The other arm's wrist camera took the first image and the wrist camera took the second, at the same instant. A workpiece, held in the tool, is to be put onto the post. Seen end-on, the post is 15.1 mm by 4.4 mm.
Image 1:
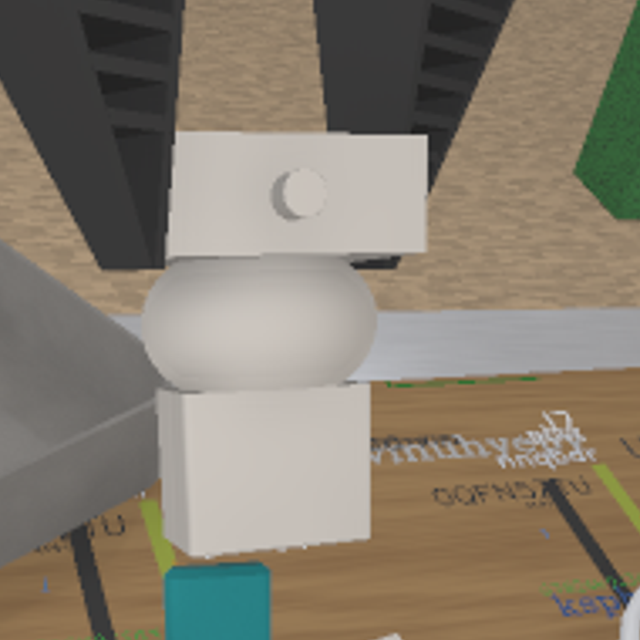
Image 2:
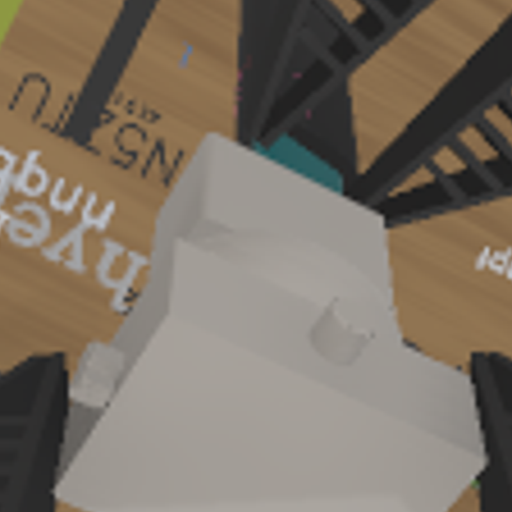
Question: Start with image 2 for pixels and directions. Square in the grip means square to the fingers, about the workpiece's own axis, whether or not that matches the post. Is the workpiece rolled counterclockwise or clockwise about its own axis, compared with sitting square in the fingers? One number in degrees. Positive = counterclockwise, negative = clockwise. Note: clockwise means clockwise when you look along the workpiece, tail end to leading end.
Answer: -29
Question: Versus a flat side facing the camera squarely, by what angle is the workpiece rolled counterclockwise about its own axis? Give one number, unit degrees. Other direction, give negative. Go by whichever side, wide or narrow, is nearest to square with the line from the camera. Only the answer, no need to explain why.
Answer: -29
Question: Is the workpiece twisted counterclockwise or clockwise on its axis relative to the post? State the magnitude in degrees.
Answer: Counterclockwise, 9°
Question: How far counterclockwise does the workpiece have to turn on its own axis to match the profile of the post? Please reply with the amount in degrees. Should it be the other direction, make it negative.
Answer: -9
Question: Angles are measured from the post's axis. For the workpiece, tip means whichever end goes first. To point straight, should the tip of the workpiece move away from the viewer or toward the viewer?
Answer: away
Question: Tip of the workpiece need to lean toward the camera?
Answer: No
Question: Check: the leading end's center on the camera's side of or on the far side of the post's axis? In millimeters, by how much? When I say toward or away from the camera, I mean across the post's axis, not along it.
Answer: Camera's side, 5.6 mm
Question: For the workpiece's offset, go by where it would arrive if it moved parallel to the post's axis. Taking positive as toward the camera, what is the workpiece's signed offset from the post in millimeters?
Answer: +5.6 mm
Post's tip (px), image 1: (217, 565)
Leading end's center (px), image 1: (265, 538)
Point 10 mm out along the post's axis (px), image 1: (215, 494)
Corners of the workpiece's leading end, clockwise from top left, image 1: (162, 537), (330, 521), (373, 539), (190, 558)
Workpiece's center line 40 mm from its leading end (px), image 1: (257, 229)
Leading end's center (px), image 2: (270, 218)
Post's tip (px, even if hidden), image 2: (301, 240)
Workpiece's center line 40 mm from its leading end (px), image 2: (268, 417)
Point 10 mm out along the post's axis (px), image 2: (302, 280)
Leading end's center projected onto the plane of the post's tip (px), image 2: (270, 203)
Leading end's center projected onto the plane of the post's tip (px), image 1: (265, 566)
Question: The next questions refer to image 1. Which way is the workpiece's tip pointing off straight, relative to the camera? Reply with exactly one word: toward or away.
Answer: toward
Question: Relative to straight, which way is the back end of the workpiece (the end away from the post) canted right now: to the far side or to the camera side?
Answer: Far side
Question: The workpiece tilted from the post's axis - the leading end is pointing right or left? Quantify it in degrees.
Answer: Right, 1°
